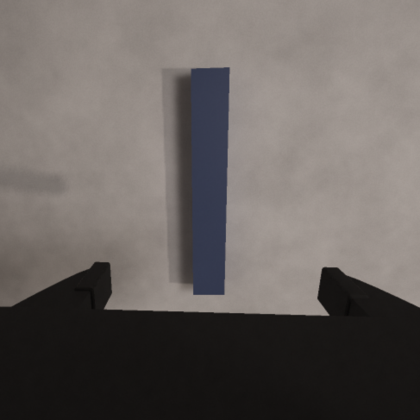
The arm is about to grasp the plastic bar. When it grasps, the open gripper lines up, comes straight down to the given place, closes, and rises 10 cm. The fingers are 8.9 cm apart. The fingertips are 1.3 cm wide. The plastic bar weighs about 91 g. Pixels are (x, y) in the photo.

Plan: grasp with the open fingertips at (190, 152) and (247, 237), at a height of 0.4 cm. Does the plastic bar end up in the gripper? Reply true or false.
false
